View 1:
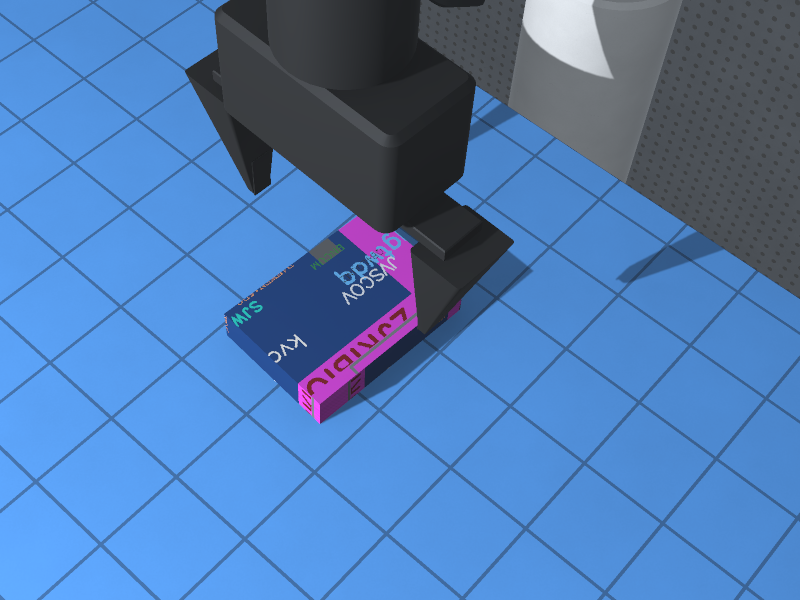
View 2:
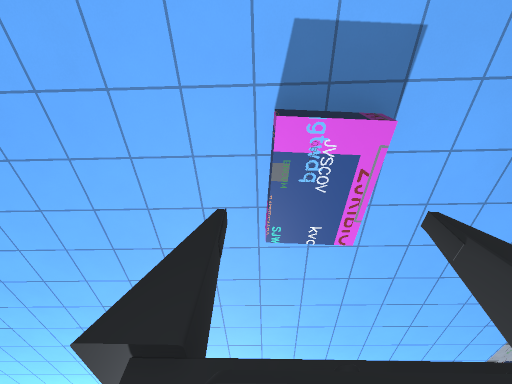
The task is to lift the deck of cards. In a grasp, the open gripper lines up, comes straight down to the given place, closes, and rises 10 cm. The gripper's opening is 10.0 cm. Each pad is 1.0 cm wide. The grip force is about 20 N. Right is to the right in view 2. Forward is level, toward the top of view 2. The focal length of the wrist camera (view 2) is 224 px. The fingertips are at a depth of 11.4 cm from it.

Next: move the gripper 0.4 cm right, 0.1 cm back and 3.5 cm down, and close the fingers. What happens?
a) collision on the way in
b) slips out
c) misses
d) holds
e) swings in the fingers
d

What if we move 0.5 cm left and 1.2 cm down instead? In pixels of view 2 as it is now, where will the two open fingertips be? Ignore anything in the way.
[219, 203] and [401, 205]

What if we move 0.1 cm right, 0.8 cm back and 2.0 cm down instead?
[233, 206] and [399, 208]

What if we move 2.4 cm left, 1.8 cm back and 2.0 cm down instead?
[194, 219] and [353, 221]

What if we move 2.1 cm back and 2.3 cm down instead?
[233, 219] and [388, 221]
